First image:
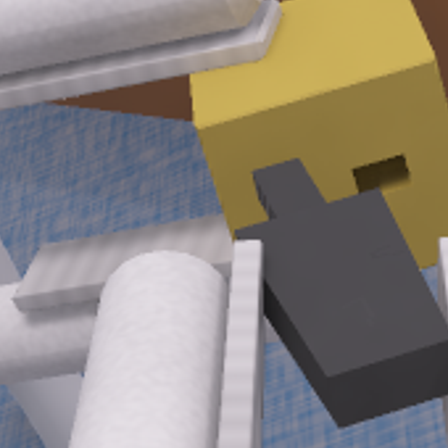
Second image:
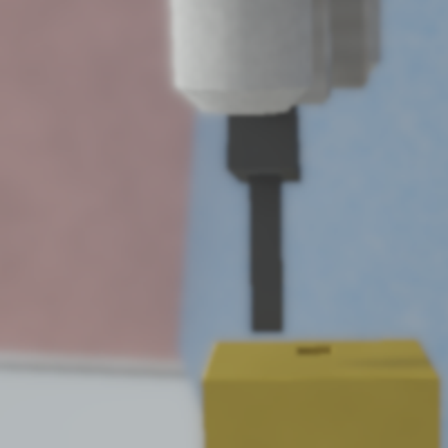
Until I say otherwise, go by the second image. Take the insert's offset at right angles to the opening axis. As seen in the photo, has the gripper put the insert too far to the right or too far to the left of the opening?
It has put it too far to the left.
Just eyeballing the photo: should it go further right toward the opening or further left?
It should go further right.
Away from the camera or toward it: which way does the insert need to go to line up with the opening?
away
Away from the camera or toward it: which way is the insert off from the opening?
toward
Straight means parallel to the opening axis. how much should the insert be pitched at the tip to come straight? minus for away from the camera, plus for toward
-8°
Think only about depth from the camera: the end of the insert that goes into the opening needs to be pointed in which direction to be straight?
Away from the camera
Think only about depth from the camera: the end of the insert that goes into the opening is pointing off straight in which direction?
Toward the camera
